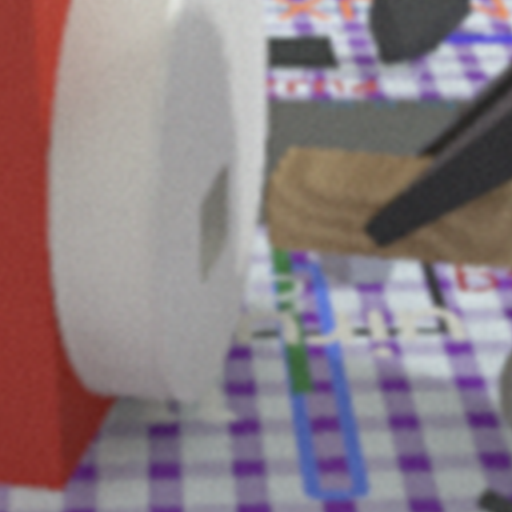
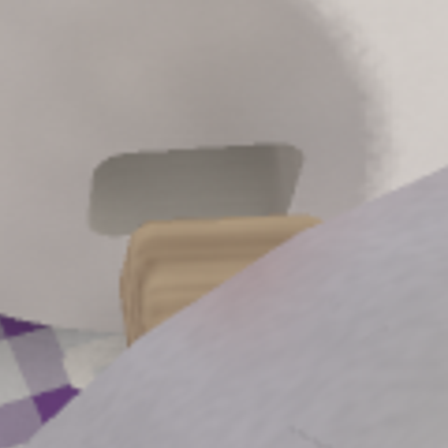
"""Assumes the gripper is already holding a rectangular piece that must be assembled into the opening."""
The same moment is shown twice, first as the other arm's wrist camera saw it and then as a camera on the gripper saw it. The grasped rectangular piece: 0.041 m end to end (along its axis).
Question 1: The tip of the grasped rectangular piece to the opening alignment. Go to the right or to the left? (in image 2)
left

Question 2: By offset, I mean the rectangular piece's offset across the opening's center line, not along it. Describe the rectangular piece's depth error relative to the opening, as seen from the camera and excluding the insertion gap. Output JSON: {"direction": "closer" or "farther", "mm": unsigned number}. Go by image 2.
{"direction": "closer", "mm": 5.0}

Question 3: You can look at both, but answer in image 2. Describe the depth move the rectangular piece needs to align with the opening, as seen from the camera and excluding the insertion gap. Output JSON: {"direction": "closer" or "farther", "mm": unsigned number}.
{"direction": "farther", "mm": 5.0}

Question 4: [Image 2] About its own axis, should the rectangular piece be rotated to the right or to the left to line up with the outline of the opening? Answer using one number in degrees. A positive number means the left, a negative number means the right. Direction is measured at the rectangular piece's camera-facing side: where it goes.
3
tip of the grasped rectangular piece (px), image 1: [276, 196]
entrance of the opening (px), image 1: [214, 223]
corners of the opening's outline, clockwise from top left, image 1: [227, 158], [228, 240], [200, 290], [198, 205]
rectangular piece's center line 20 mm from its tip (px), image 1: [407, 208]
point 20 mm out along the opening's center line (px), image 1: [343, 235]
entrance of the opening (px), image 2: [192, 191]
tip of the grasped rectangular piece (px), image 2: [218, 247]
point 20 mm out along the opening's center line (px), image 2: [224, 379]
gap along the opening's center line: 9.6 mm
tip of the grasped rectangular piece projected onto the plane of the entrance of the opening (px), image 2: [203, 158]
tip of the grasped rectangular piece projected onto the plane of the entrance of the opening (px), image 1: [214, 191]

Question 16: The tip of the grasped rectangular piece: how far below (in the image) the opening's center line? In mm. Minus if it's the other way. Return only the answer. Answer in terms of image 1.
-4.9
